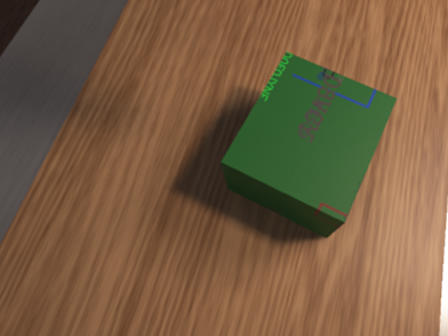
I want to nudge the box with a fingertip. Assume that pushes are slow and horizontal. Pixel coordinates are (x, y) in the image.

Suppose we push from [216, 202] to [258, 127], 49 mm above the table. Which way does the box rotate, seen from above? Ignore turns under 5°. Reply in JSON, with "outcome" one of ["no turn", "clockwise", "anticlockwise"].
{"outcome": "clockwise"}

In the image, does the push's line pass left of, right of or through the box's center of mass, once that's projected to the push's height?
Left of it

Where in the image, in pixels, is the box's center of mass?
[306, 146]
